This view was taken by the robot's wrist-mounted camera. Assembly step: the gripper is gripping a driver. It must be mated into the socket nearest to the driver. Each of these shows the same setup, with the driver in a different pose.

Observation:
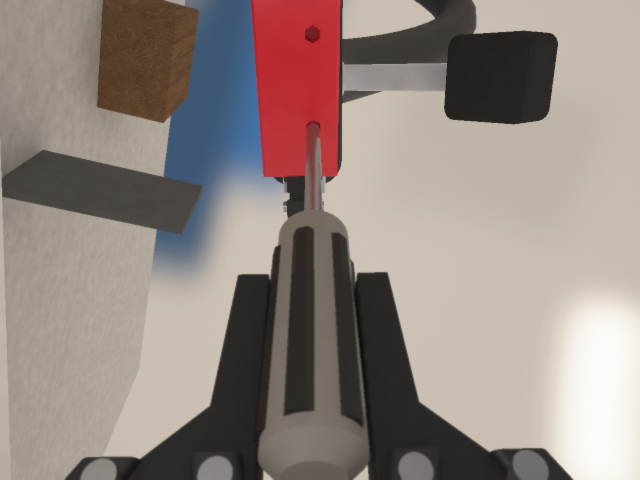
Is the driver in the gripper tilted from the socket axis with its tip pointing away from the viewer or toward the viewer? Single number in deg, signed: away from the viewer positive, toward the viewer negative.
-2
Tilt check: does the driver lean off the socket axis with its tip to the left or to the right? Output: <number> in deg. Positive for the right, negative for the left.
1
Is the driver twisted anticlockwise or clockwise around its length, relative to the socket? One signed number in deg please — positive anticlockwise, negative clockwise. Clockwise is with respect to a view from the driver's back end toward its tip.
7
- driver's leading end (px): (313, 128)
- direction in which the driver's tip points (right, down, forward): [-0.01, -0.58, 0.81]

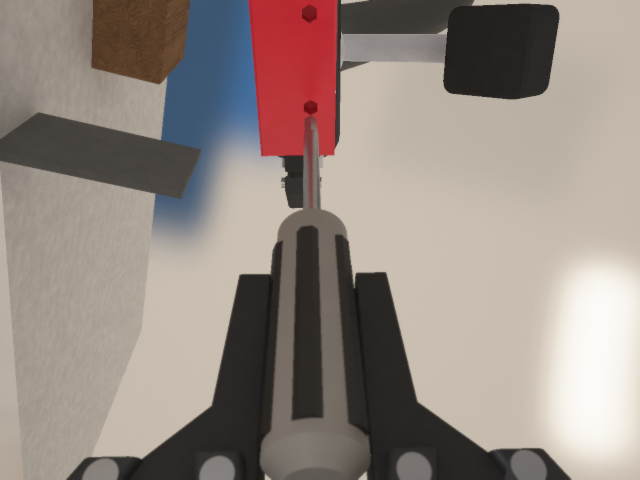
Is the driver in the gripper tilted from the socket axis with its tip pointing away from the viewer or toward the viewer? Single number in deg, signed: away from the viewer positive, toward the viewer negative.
0
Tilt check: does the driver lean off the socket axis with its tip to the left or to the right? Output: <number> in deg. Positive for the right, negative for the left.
0
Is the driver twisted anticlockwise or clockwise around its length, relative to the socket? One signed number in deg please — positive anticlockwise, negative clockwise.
0
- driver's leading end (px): (310, 121)
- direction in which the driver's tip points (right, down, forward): [-0.02, -0.61, 0.79]

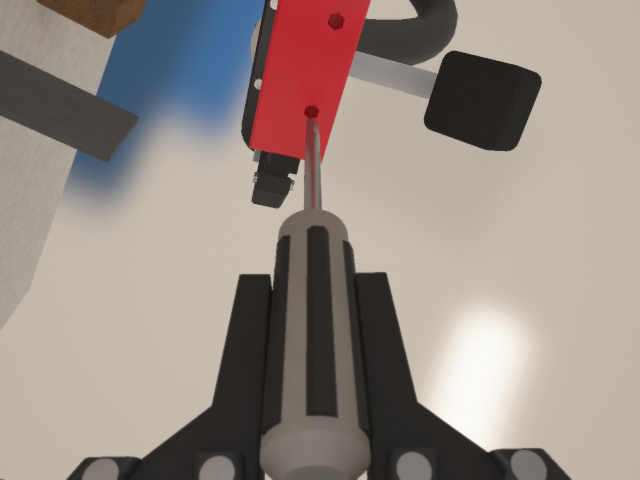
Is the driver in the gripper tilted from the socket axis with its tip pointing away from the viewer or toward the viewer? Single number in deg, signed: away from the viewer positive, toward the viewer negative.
0
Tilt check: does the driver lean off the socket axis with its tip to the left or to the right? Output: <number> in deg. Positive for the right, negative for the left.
0
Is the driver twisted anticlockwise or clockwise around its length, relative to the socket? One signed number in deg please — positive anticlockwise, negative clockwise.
0
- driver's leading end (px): (312, 123)
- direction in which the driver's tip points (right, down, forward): [-0.02, -0.60, 0.80]

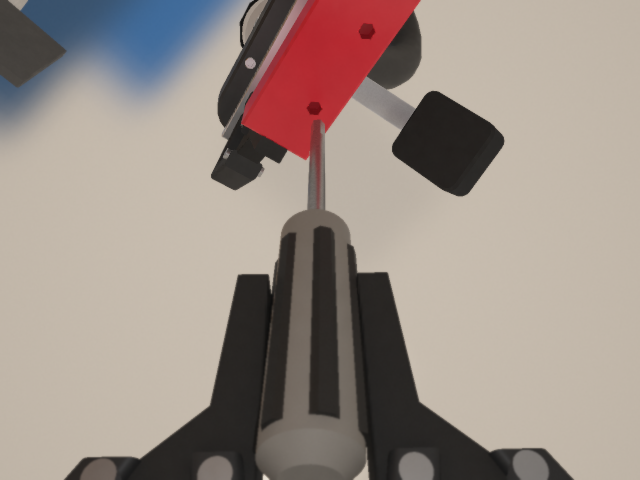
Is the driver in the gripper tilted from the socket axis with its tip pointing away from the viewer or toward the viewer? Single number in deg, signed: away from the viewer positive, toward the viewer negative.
1
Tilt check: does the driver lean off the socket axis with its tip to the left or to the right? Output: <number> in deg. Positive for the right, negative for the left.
1
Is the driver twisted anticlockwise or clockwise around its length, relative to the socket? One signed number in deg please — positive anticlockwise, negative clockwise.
11
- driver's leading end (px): (317, 125)
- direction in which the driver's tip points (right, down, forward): [0.01, -0.60, 0.80]

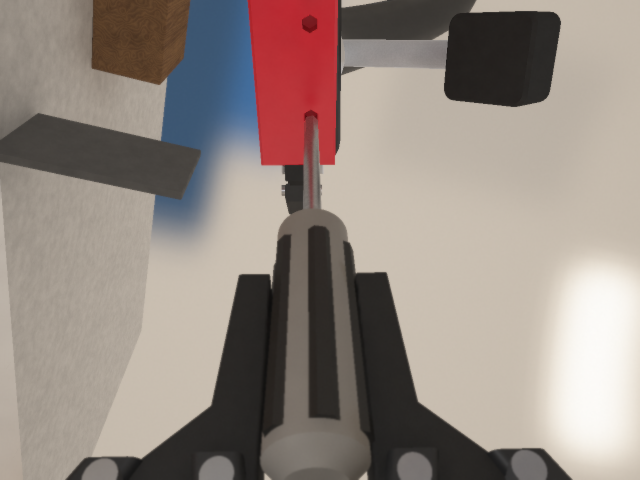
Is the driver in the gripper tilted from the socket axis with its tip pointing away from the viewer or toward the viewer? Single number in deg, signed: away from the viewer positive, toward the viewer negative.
0
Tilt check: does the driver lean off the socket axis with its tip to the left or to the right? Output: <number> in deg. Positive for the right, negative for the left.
0
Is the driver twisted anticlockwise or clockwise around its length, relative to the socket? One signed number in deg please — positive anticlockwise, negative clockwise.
-17
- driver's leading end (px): (311, 121)
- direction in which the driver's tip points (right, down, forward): [-0.02, -0.61, 0.79]

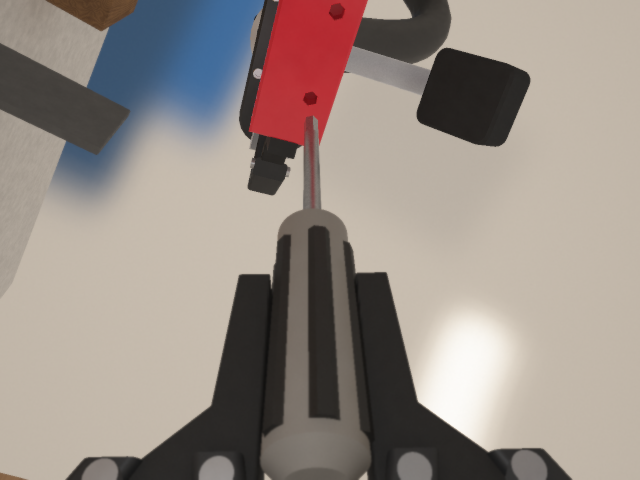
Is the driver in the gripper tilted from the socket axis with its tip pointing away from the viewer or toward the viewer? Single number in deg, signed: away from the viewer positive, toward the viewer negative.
0
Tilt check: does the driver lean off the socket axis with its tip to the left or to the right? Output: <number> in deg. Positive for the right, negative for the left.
0
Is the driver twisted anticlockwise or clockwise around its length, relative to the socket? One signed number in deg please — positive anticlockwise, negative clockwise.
0
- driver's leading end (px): (311, 121)
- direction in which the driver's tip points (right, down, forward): [-0.02, -0.61, 0.79]

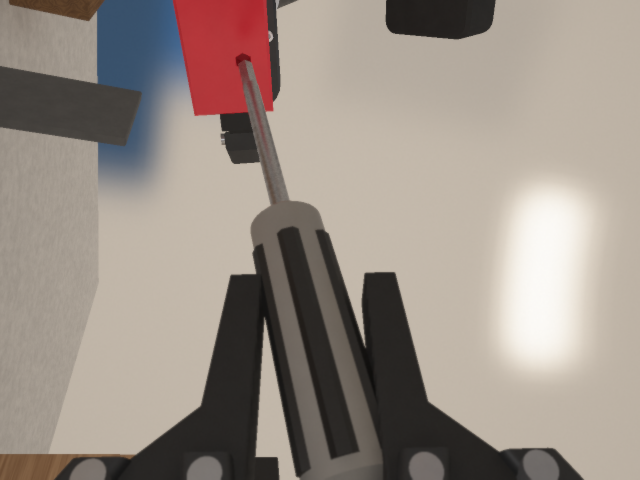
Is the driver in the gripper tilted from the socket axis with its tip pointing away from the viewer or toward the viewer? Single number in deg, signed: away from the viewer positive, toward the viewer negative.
-7
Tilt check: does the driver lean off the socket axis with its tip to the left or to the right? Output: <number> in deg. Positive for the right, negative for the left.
-7
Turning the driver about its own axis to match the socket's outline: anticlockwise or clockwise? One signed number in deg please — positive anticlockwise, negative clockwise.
0
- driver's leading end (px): (245, 66)
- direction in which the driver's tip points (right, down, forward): [-0.23, -0.77, 0.59]
